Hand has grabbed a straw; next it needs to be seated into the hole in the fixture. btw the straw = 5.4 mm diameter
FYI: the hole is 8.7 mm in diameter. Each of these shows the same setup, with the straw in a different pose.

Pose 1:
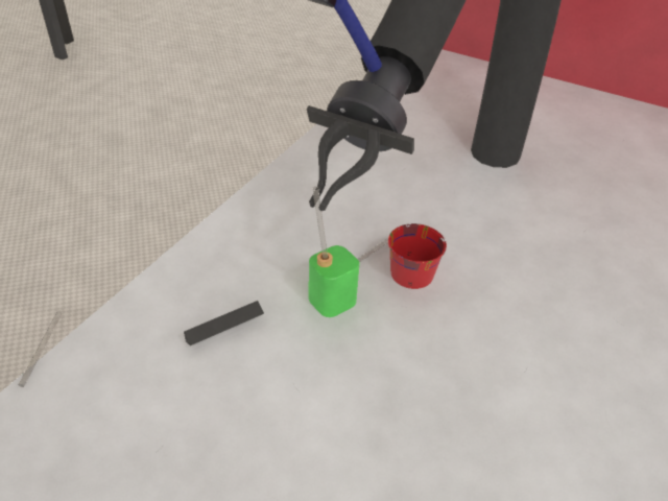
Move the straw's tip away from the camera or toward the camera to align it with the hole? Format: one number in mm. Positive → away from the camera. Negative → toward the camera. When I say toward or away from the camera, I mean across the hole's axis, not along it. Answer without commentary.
+2
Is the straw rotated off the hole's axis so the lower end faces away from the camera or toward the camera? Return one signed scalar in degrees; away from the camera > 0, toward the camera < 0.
+5
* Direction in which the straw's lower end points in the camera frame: [0.09, 0.68, 0.73]

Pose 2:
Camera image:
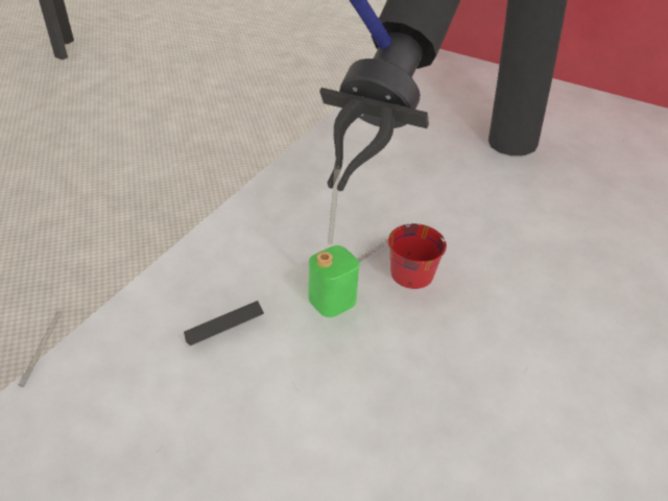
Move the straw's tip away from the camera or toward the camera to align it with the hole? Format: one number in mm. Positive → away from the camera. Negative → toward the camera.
-10
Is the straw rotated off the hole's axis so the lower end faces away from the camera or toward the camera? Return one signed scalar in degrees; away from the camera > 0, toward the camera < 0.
0
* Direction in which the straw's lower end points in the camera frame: [-0.08, 0.73, 0.67]

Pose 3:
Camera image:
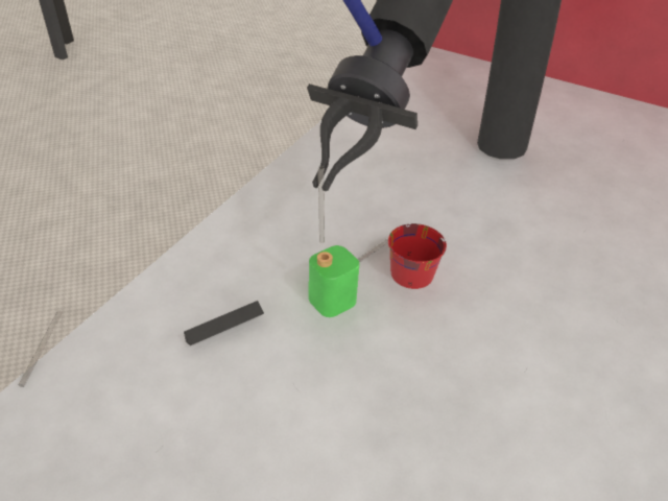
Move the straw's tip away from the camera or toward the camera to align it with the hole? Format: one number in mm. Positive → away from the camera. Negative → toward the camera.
-1
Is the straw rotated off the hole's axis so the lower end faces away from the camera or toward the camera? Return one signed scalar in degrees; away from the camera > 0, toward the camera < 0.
+3
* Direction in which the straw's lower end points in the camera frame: [0.00, 0.70, 0.71]

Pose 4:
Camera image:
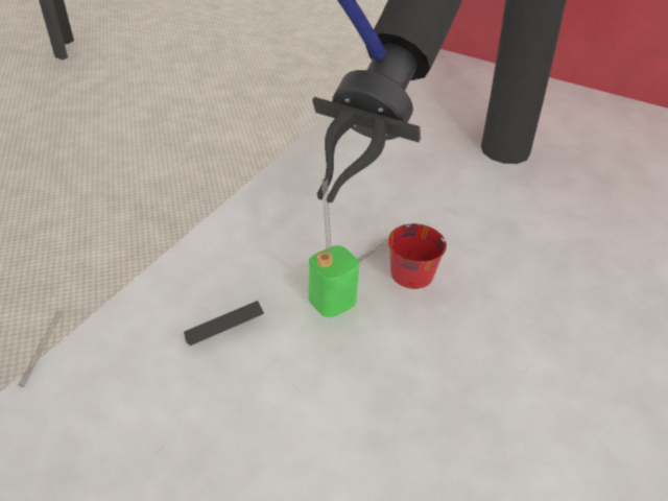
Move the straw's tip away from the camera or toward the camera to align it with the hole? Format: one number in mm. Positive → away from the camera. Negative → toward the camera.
-1
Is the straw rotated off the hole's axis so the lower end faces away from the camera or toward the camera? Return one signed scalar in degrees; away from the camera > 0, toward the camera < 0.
+2
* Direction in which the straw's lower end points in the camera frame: [0.04, 0.72, 0.69]

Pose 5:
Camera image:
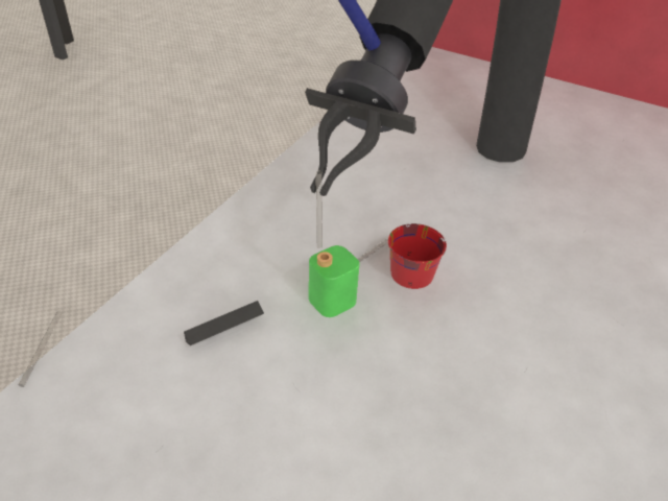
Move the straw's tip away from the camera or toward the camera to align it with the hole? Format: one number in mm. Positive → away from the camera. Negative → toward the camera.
+3
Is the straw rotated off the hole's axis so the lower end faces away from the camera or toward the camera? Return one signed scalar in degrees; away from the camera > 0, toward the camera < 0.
+3
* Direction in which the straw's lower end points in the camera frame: [-0.01, 0.71, 0.71]

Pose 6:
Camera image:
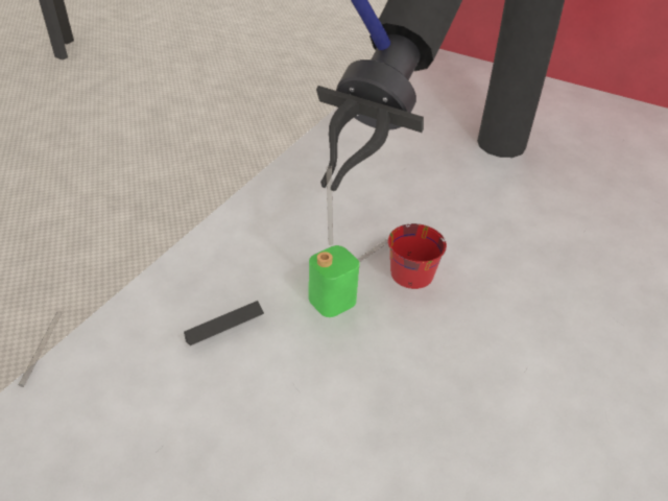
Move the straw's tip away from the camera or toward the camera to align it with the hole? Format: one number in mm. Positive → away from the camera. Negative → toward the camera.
-10
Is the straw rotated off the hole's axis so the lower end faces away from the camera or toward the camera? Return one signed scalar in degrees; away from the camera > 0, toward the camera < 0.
-1
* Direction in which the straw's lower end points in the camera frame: [0.01, 0.76, 0.65]

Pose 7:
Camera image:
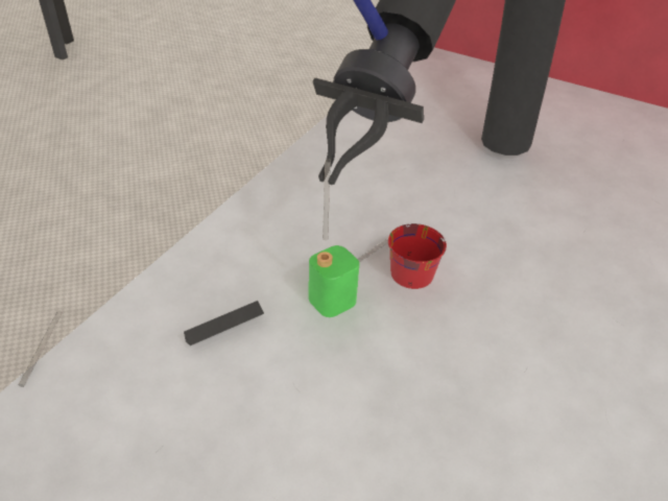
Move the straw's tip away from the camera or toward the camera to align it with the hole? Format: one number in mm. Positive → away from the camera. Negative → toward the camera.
0
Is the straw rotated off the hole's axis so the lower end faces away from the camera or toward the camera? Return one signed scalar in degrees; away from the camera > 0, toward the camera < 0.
0
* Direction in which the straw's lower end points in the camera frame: [-0.03, 0.74, 0.67]

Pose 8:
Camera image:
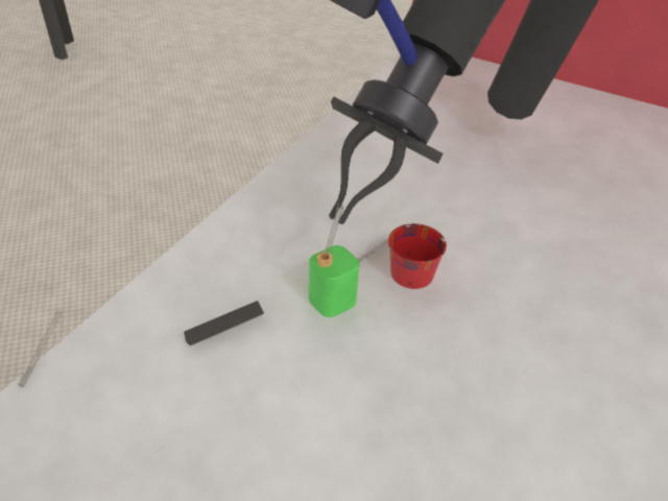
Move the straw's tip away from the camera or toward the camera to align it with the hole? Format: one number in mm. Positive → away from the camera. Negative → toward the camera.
-2
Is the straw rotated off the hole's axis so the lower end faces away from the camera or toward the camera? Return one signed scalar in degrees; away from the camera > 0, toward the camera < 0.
+20
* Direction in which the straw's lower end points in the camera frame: [-0.15, 0.46, 0.88]
